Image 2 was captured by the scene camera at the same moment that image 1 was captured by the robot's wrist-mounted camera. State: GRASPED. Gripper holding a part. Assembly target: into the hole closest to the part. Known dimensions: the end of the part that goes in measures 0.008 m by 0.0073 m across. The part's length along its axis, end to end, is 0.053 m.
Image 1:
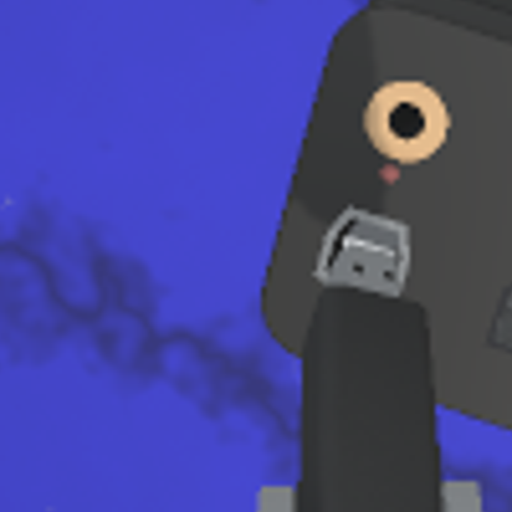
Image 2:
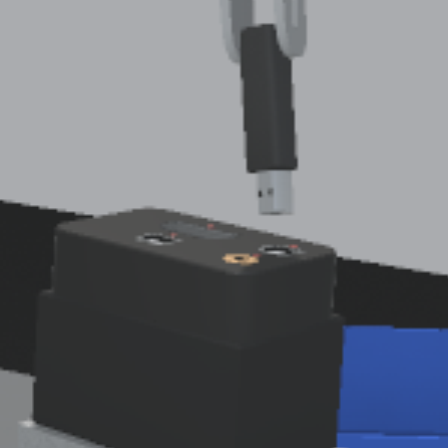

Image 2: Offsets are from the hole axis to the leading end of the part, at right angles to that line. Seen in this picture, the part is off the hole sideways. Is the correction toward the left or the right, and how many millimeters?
Toward the right, 2.0 mm

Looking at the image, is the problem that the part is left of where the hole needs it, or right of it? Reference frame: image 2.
It's left of it.

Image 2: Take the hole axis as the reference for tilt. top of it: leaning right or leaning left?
left

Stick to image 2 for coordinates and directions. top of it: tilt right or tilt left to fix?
right

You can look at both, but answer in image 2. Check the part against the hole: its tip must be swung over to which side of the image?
Left

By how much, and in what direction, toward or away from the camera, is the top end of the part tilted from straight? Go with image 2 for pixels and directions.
17.4° away from the camera

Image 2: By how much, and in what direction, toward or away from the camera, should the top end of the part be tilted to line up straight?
17.4° toward the camera

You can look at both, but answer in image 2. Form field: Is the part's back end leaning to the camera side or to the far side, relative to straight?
The back end leans 17.4° to the far side.
